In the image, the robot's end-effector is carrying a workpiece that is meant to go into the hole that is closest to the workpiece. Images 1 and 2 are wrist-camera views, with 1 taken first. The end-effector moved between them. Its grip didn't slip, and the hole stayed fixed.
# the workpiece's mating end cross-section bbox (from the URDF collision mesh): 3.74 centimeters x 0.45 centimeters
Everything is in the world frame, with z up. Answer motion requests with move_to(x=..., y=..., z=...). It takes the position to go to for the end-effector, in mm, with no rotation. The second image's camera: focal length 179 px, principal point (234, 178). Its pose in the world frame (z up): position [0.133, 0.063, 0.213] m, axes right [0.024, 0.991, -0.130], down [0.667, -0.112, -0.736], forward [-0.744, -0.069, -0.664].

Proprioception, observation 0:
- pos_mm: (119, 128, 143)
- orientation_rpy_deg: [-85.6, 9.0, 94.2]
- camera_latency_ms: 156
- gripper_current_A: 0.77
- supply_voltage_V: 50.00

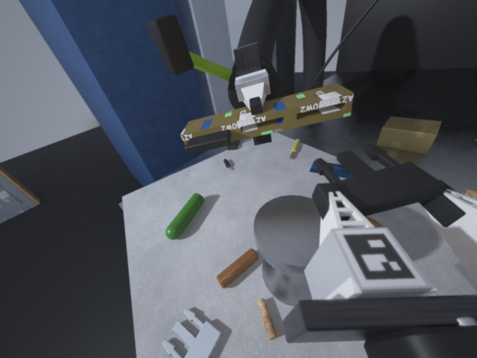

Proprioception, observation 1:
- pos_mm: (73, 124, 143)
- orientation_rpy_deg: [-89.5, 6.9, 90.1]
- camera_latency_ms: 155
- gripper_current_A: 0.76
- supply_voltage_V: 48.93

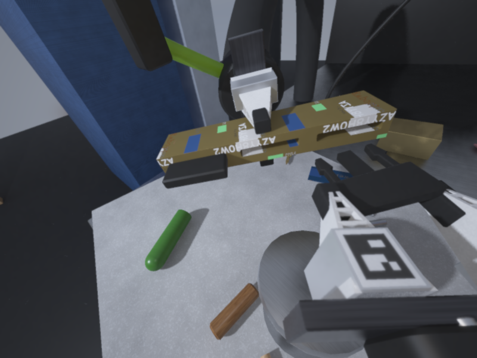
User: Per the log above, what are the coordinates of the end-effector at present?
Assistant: (73, 124, 143)
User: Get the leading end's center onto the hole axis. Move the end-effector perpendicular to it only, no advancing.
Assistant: move_to(x=73, y=132, z=150)
